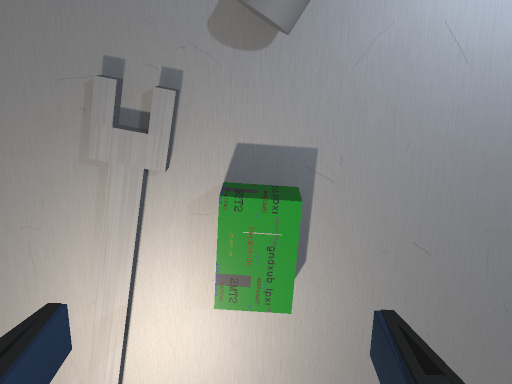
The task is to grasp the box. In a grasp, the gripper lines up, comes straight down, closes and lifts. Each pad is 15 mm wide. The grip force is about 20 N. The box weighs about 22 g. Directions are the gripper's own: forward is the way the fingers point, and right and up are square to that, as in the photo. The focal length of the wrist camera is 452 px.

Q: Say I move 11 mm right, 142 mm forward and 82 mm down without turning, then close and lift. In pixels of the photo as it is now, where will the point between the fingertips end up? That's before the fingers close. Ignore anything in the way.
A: (258, 313)

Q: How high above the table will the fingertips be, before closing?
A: 8 mm

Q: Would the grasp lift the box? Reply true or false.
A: false
